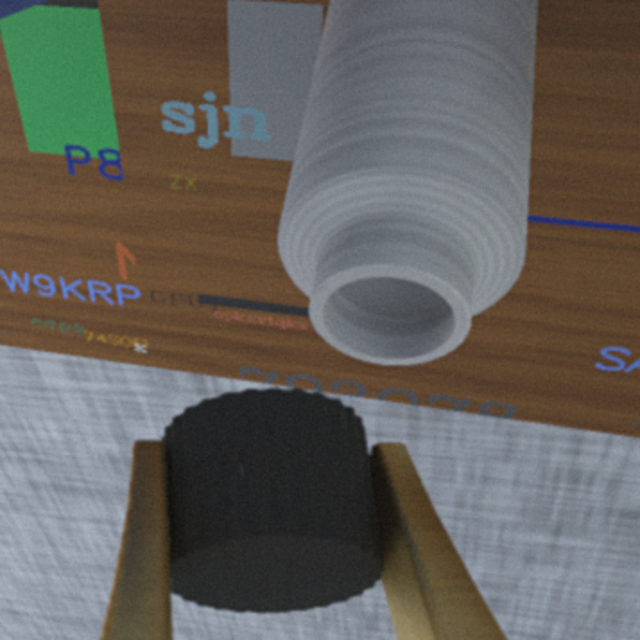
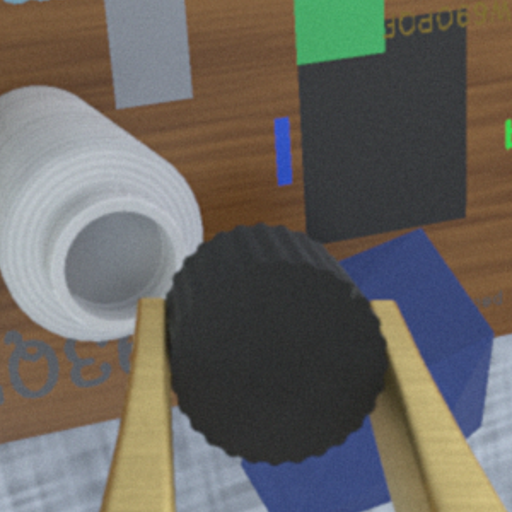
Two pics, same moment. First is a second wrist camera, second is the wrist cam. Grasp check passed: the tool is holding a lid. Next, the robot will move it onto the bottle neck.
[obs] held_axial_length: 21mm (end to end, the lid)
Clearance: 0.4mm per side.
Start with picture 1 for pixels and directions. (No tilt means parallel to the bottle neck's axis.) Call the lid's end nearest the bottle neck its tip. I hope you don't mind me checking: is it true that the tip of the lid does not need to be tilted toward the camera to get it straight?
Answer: Yes
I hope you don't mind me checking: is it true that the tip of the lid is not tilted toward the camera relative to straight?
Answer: No
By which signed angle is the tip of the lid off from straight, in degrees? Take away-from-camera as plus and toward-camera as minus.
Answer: -3.2°
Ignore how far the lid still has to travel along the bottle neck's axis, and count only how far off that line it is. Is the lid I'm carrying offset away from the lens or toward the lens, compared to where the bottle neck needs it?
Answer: It's offset toward the lens.
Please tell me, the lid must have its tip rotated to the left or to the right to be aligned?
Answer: To the right.
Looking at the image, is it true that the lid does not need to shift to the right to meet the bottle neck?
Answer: No
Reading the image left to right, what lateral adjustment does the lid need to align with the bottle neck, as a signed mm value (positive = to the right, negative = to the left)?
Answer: +15.1 mm
